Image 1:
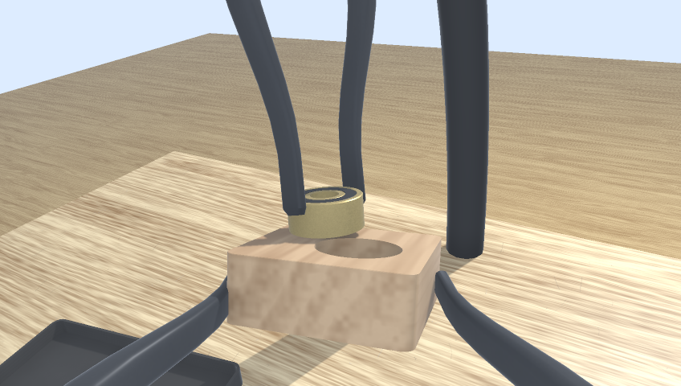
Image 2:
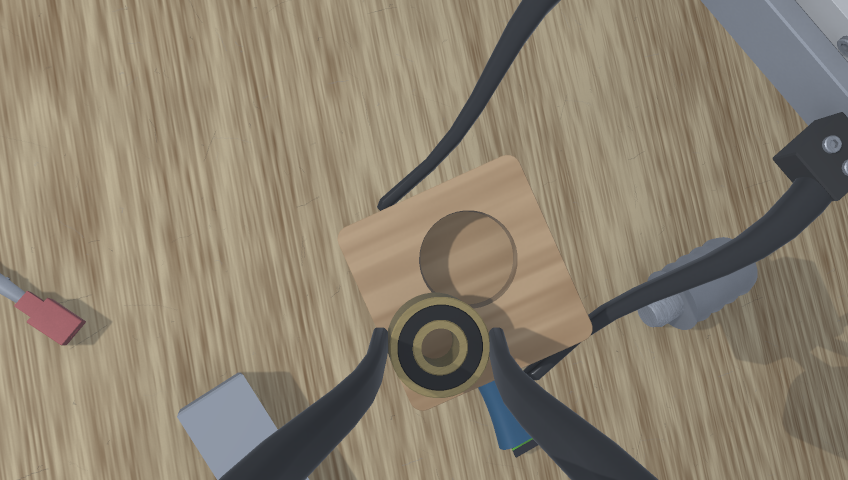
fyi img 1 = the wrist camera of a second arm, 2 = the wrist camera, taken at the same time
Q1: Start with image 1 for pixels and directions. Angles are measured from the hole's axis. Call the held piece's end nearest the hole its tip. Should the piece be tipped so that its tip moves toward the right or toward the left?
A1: Its tip should move toward the left.
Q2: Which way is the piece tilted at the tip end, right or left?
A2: Right
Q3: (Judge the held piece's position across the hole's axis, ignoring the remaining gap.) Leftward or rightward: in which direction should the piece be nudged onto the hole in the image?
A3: Rightward
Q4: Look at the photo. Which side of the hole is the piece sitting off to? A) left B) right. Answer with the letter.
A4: A
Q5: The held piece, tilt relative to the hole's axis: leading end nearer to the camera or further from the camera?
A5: Further
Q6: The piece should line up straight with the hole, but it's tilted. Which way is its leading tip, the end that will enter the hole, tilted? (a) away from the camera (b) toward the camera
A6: a
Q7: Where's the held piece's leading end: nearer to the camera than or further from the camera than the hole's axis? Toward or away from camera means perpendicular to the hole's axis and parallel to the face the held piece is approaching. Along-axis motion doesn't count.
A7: Further
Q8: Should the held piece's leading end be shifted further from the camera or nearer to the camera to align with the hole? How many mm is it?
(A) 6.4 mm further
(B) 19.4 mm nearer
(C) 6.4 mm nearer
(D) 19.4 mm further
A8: B
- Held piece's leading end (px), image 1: (326, 226)
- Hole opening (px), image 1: (358, 247)
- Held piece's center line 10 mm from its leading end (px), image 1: (324, 195)
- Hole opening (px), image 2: (468, 259)
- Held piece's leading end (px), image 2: (434, 340)
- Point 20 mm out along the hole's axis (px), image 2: (472, 263)
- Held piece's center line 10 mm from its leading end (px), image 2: (440, 347)
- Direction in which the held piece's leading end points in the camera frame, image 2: [-0.12, -0.03, 0.99]
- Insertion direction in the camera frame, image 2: [0.02, -0.03, 1.00]
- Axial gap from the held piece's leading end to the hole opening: 1.9 mm
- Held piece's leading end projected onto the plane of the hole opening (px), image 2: (434, 339)
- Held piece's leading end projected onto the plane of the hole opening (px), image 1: (326, 232)
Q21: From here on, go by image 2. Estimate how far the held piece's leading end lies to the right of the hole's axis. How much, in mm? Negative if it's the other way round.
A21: -8.4
